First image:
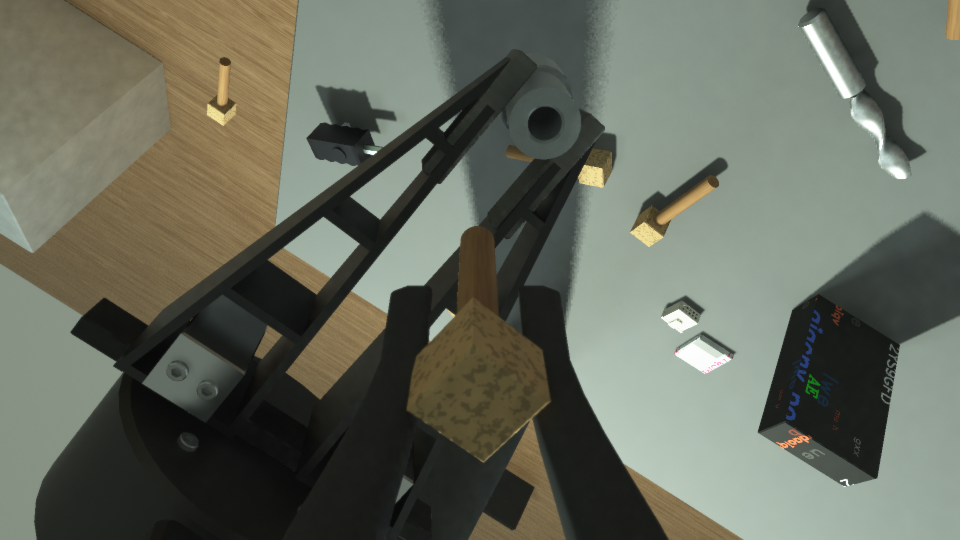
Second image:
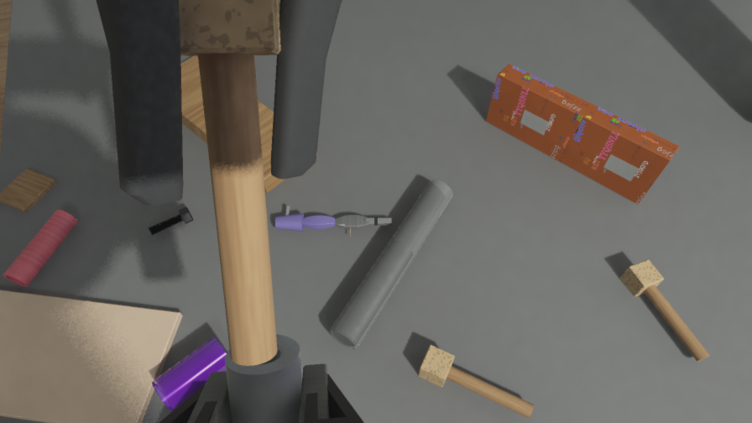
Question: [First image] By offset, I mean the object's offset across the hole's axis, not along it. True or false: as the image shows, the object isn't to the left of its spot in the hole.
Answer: False
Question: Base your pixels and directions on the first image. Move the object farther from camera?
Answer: No
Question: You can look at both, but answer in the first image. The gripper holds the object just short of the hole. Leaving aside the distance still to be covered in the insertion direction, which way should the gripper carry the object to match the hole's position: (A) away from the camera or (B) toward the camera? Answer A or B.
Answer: B
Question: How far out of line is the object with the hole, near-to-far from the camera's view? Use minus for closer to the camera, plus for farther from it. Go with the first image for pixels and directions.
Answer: +18.5 mm
